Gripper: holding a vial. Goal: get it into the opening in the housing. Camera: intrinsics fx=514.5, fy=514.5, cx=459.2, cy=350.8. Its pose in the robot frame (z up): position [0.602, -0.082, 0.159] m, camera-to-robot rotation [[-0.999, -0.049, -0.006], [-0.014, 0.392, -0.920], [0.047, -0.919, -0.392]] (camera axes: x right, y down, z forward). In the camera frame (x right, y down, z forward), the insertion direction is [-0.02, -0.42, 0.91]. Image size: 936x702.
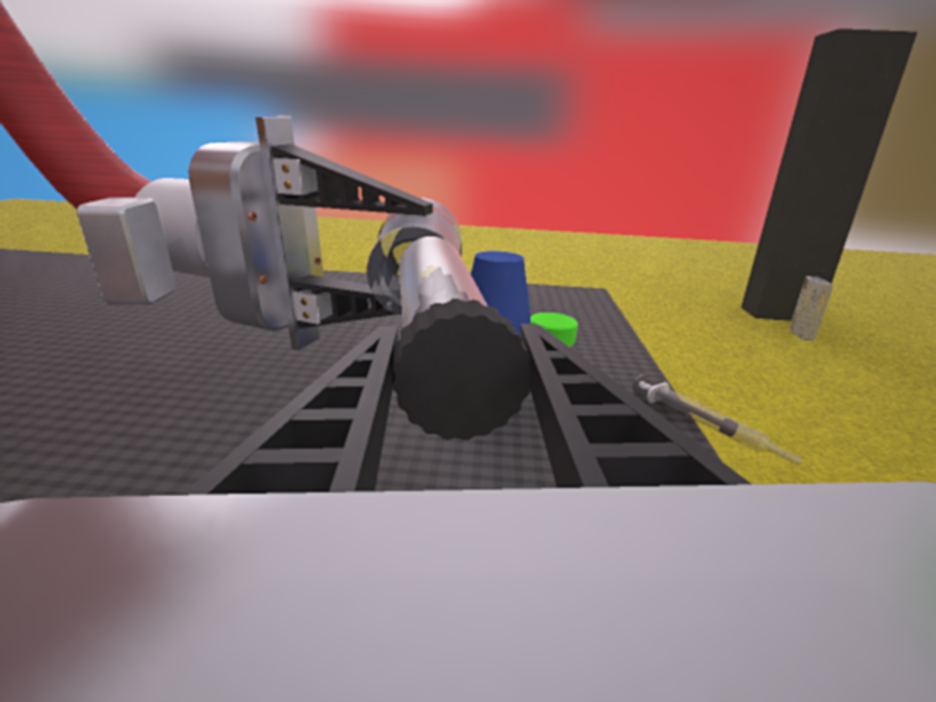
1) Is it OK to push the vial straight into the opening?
No. Tilt the vial's back end 5° left and 3° farther from the camera, pivoting on its leading end. Shift the vial 7 mm left and 8 mm farther from the camera. Then guide it straight in.
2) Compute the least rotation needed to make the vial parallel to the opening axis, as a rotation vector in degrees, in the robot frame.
[-2, 0, -6]
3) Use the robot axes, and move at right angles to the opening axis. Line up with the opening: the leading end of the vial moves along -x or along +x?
+x
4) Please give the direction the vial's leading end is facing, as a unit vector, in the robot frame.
[0.14, -0.99, 0.00]
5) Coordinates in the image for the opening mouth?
(414, 274)
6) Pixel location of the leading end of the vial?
(430, 267)
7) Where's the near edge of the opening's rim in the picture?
(418, 243)
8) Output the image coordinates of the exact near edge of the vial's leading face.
(435, 239)
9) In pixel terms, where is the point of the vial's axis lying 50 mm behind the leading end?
(441, 305)
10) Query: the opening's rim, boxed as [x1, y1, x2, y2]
[382, 243, 445, 303]
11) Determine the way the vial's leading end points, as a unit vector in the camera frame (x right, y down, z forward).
[-0.12, -0.40, 0.91]
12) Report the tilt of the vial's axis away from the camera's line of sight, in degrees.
15°
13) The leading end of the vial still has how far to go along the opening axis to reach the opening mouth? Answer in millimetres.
12 mm
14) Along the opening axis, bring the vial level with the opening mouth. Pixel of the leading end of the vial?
(431, 260)
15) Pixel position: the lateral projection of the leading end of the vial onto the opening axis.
(412, 282)
